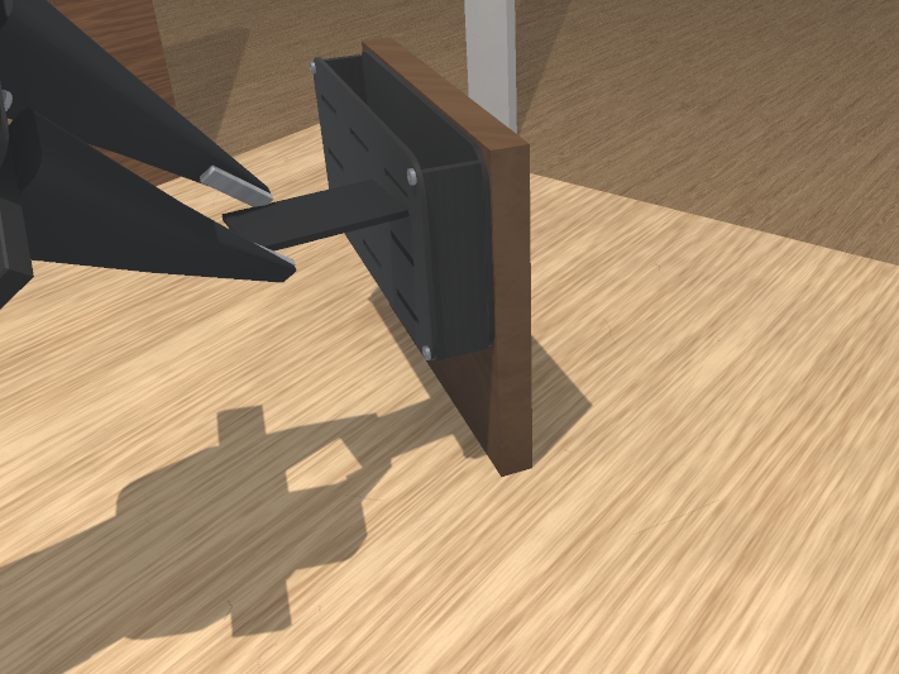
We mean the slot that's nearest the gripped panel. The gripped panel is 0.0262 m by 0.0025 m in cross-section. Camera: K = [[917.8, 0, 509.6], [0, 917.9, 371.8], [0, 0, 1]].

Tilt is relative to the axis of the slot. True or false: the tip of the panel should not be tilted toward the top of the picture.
True

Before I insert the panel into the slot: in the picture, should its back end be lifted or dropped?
Lifted

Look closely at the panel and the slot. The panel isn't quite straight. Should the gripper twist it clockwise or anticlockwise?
anticlockwise

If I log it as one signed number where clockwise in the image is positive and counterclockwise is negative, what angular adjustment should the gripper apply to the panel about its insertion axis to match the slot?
-4.5°

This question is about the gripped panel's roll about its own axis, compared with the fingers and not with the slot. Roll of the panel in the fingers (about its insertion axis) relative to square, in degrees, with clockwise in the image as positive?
-22.2°

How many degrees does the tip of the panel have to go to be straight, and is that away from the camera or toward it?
9.5°, toward the camera

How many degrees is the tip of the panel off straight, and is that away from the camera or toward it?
9.5°, away from the camera

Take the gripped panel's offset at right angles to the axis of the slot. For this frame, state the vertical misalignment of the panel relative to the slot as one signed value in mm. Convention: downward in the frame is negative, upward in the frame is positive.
-4 mm
